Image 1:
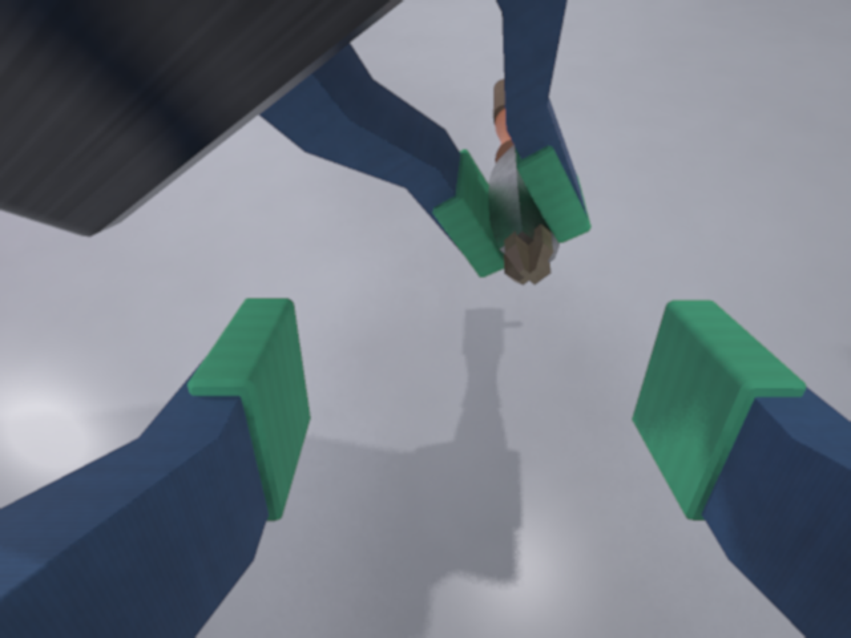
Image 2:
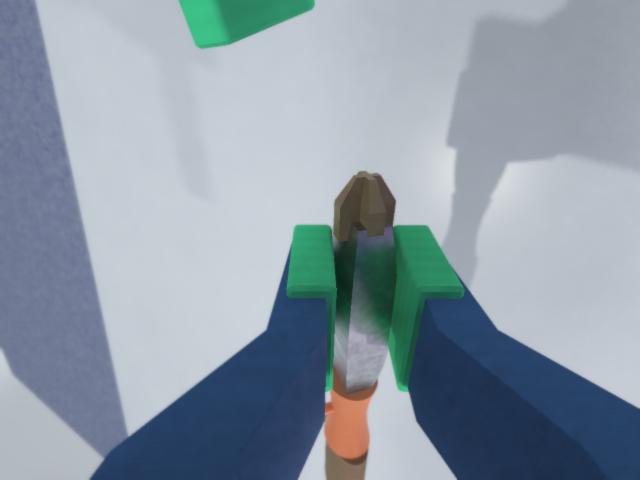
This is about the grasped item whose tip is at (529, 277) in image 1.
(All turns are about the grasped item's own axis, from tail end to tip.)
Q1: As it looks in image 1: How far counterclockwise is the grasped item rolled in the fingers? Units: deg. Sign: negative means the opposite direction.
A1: 17

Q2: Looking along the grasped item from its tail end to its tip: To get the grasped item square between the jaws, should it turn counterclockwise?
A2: yes

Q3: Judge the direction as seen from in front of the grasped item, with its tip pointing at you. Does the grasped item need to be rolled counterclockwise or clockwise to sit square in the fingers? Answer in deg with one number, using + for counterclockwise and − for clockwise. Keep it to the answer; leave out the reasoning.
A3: -17
